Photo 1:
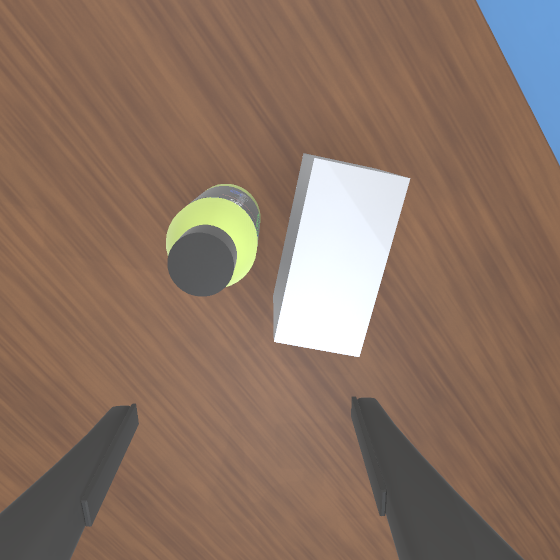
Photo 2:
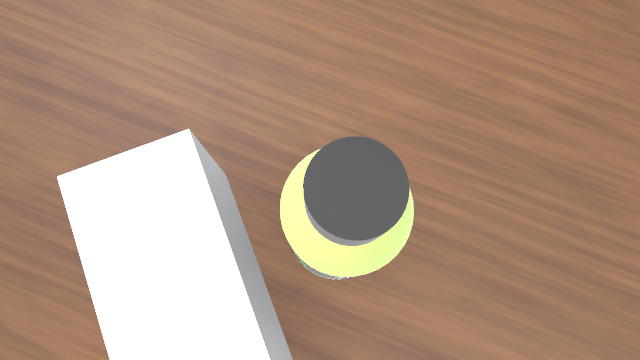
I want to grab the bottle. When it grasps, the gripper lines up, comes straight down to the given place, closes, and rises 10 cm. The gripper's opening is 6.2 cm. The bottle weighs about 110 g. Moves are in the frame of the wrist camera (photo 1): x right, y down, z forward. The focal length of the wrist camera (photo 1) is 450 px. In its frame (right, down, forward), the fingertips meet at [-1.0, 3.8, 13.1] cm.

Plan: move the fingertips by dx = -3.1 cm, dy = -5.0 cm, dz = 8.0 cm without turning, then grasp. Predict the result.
It's held firmly, and lifts cleanly.
